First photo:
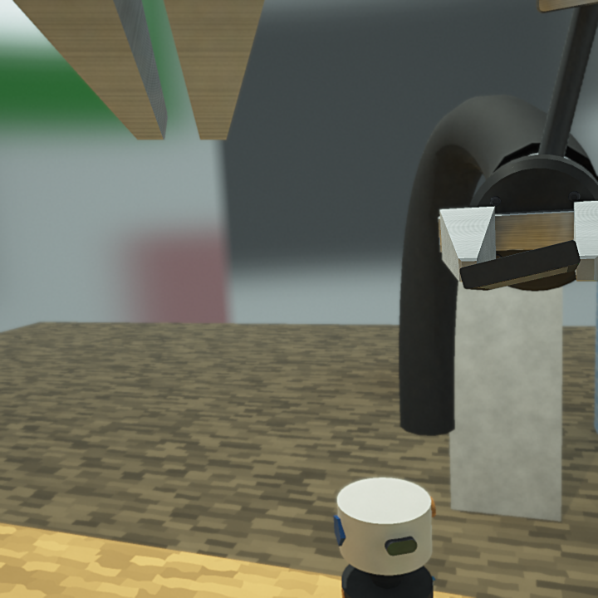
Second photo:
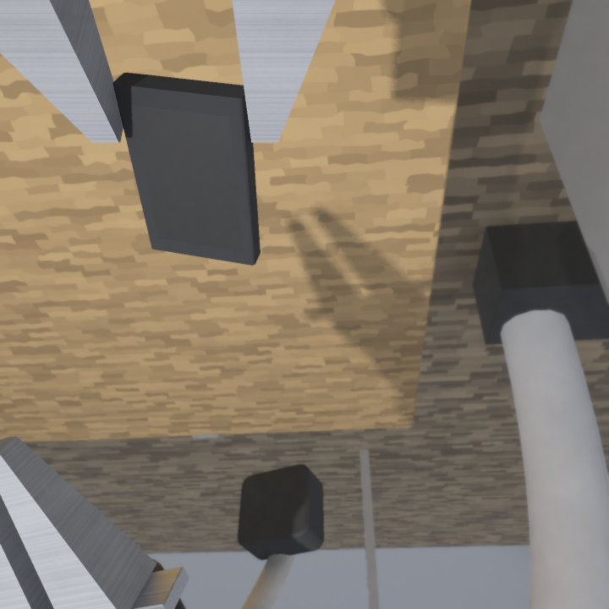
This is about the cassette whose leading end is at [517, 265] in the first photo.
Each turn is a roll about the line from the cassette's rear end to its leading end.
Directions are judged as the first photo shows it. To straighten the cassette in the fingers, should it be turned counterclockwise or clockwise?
Clockwise
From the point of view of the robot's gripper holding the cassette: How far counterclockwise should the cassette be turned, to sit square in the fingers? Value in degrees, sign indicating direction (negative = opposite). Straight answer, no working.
14
